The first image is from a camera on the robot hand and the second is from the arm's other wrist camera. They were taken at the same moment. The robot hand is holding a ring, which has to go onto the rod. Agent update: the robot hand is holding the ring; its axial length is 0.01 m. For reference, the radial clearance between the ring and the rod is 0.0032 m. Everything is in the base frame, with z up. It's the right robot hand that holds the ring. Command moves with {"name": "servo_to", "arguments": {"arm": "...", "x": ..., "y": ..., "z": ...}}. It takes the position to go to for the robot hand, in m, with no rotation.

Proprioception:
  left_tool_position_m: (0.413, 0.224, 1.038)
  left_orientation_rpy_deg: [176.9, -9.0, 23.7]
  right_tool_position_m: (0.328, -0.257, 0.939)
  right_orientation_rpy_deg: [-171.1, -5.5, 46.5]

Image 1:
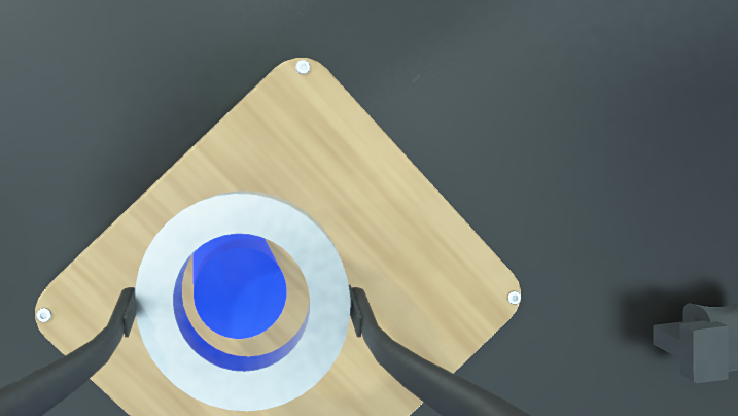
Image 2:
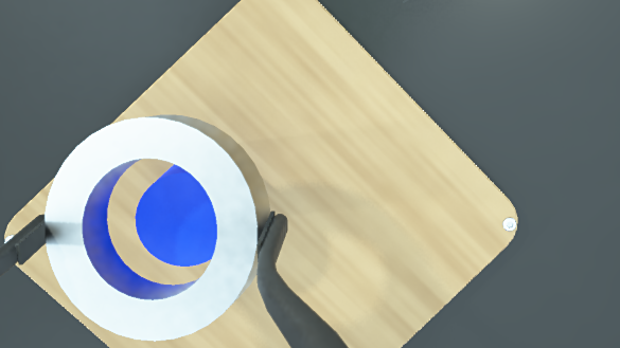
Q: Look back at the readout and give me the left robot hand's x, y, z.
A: (0.413, 0.224, 1.038)
